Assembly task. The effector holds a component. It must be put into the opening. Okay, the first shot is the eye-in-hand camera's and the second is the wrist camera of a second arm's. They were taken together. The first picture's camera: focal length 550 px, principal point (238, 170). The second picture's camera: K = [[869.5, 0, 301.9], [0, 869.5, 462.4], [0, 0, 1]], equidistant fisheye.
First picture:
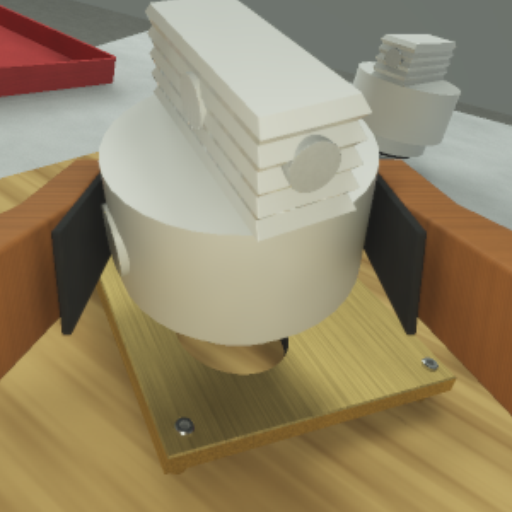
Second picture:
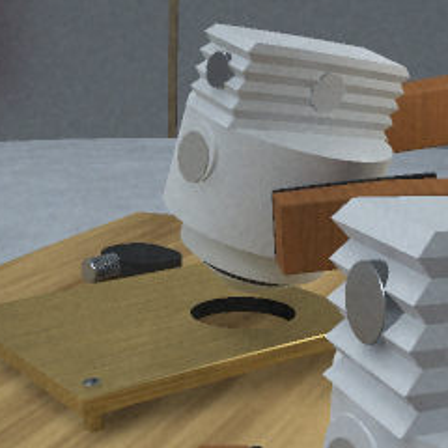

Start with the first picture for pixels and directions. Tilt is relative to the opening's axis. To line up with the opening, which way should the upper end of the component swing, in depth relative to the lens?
Away from the lens
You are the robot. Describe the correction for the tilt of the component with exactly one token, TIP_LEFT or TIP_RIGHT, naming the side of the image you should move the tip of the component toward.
TIP_LEFT
